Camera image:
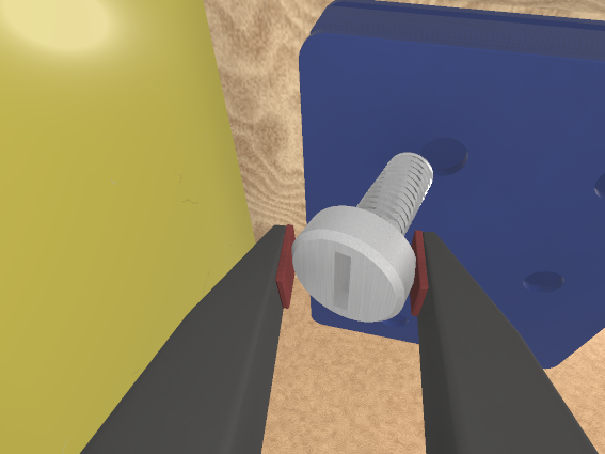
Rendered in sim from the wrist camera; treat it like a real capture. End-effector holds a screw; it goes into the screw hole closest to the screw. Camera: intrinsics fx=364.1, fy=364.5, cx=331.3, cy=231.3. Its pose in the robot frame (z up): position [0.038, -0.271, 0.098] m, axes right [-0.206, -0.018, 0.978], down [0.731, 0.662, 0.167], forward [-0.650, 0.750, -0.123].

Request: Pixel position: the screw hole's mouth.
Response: (443, 157)
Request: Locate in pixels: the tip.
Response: (410, 172)
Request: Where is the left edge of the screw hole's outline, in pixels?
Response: (419, 157)
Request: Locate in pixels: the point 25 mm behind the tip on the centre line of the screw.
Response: (388, 207)
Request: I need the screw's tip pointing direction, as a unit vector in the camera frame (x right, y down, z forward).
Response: [0.46, -0.62, 0.64]
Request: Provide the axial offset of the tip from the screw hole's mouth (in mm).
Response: 14.0
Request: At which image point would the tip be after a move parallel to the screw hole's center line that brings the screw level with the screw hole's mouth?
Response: (412, 152)
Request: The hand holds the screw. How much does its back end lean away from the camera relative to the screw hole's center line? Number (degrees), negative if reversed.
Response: -6.2
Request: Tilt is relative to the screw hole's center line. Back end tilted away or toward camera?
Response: toward
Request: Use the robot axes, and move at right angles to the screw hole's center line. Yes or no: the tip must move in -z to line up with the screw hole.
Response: No
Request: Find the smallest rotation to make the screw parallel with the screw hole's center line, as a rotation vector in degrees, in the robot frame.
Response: [0, -15, 4]
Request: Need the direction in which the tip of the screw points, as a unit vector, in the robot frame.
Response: [-0.96, 0.06, 0.27]
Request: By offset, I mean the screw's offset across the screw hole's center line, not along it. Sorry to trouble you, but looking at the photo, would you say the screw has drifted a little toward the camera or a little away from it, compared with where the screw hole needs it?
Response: toward
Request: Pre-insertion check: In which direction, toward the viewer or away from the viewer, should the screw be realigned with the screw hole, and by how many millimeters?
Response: Away from the viewer, 2.6 mm
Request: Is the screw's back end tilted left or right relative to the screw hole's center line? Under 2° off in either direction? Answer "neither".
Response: Left
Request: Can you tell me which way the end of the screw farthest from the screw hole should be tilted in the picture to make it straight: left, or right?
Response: Right
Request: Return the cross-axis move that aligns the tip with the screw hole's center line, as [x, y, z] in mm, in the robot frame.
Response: [0.0, 0.5, 13.3]
